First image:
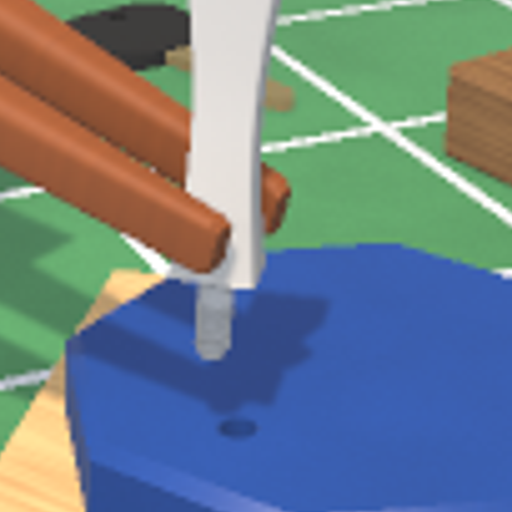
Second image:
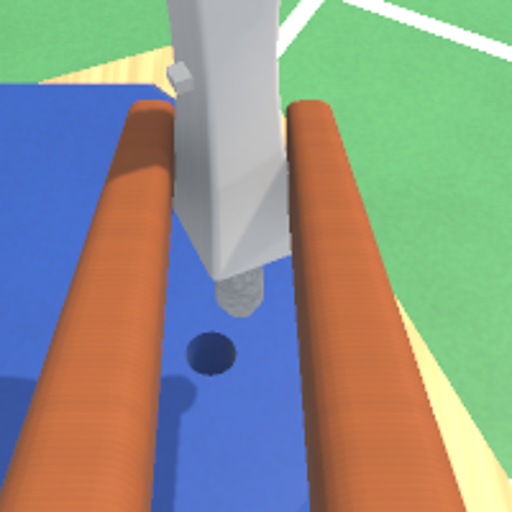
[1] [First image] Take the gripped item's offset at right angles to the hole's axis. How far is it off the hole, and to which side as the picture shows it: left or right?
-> 3.0 mm to the left
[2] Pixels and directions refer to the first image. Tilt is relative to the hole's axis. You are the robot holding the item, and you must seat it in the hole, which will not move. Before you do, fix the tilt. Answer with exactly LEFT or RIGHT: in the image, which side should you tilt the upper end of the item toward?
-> LEFT
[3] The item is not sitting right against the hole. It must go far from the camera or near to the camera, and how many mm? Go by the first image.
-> Far from the camera, by 1.0 mm.
